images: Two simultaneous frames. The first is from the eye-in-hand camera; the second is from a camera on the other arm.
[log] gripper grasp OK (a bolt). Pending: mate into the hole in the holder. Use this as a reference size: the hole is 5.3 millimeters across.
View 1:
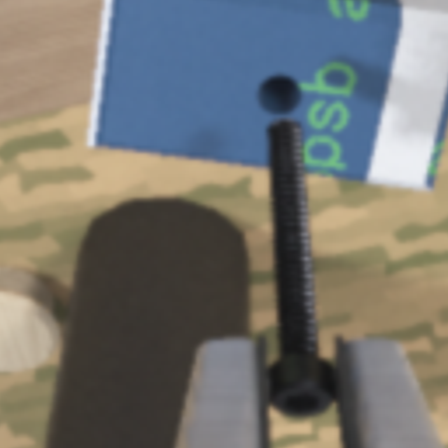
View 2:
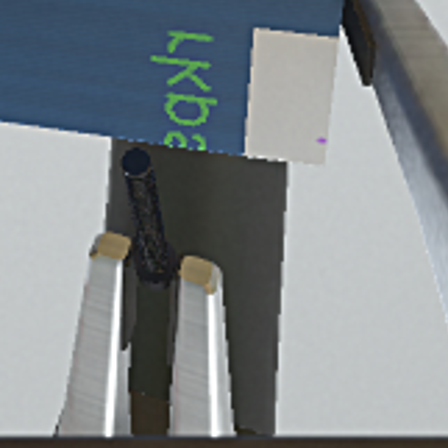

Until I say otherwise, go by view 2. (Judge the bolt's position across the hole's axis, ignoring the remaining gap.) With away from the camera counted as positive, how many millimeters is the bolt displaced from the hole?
-1.6 mm
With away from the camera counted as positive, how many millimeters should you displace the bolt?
1.6 mm
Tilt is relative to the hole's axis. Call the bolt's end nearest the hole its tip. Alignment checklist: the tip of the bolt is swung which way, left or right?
left
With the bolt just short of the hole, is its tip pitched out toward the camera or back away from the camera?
Out toward the camera
